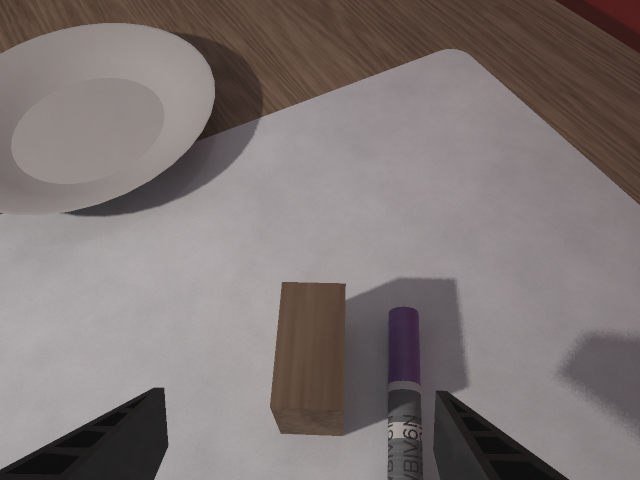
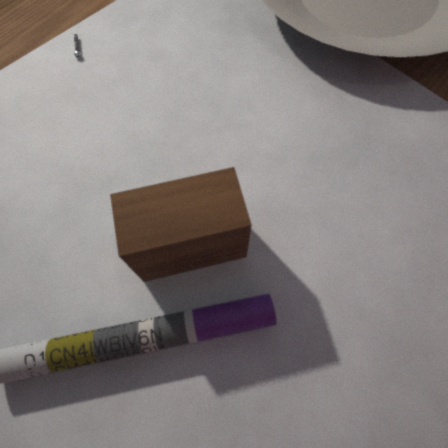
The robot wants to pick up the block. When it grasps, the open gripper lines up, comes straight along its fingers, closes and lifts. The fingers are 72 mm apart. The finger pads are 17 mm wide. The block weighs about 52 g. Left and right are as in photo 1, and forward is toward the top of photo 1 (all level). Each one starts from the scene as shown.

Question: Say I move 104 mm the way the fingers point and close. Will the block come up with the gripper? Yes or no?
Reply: Yes

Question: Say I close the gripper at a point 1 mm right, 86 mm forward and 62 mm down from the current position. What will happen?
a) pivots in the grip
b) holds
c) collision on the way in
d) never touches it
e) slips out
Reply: d

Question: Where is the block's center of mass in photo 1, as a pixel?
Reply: (312, 360)

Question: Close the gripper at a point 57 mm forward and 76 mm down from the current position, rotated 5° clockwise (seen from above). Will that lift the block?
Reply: Yes

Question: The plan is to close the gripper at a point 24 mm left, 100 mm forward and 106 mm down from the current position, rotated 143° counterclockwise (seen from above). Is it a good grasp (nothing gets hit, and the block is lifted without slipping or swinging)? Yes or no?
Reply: No

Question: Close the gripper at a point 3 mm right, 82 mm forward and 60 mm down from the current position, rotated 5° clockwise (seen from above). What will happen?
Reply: The fingers miss it, and close on air.

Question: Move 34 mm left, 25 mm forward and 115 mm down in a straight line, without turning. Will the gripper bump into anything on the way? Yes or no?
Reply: Yes

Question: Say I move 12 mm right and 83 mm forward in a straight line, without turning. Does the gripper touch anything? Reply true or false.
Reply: false

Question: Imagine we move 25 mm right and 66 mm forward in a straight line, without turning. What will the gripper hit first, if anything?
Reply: Nothing
